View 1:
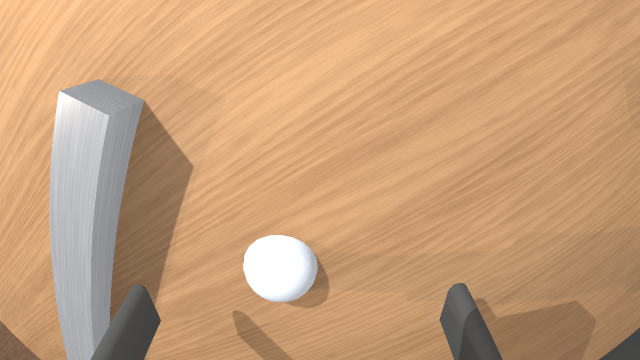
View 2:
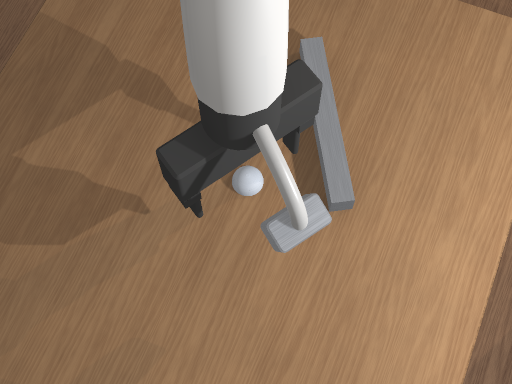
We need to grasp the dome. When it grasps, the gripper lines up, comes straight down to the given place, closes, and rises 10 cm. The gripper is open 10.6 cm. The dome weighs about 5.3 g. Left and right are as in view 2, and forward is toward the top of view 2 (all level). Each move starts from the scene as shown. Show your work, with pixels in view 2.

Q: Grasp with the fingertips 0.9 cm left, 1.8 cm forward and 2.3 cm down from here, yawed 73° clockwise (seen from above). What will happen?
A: Open fingertips: (194, 141) and (278, 198)
Their height above the table: 0.9 cm
Way in: clear.
The fingers overlap it by 0.7 cm from their tips.
They meet a corner or a slope.
That's too steep for friction to hold.
Answer: It slips out of the fingers as they lift.

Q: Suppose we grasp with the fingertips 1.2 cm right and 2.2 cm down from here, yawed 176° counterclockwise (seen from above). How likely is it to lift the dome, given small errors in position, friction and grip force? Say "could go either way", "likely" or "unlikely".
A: Open fingertips: (210, 212) and (300, 160)
Their height above the table: 1.0 cm
Way in: clear.
The fingers overlap it by 0.7 cm from their tips.
They meet a corner or a slope.
That's too steep for friction to hold.
Answer: unlikely
